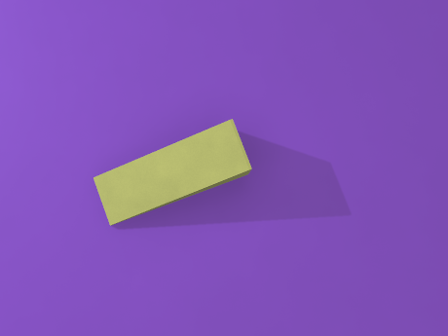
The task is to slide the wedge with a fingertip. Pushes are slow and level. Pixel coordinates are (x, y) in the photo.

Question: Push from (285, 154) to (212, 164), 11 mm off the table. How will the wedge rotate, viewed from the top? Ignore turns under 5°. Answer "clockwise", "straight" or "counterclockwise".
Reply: straight

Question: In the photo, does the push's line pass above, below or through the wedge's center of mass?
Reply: Through it

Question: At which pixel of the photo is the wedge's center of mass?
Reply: (189, 167)

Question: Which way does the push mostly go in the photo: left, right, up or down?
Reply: left
